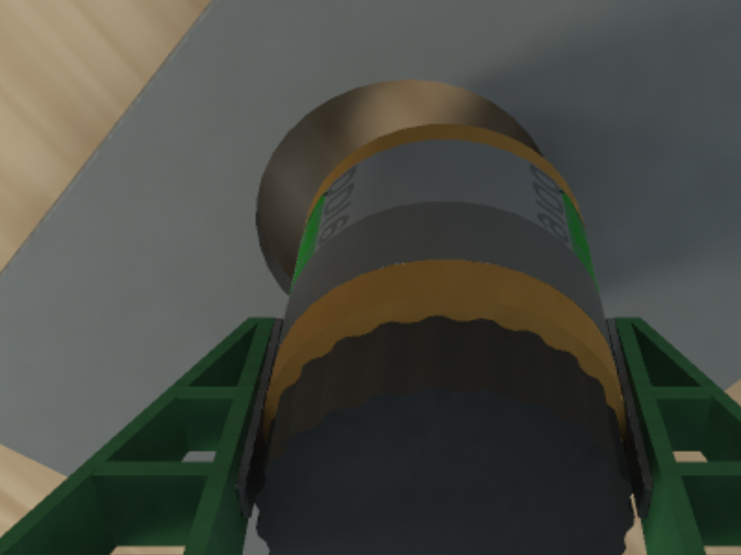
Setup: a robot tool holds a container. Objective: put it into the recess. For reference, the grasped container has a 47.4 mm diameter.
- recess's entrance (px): (407, 223)
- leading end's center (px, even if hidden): (444, 243)
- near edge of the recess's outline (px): (385, 81)
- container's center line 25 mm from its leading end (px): (444, 337)
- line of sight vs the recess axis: 29 degrees
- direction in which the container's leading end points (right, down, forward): [0.00, -0.60, 0.80]
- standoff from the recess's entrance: 4.3 mm
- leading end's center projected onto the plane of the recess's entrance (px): (442, 231)
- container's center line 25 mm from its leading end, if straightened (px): (459, 327)

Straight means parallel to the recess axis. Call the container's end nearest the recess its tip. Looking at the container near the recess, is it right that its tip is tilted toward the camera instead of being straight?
Yes

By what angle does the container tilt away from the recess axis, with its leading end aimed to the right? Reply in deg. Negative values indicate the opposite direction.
5

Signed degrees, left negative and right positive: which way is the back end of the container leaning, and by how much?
-5°

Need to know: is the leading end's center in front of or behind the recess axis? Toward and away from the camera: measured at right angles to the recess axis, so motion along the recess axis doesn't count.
behind

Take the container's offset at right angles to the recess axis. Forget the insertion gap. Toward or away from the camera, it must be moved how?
Toward the camera
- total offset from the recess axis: 6.4 mm
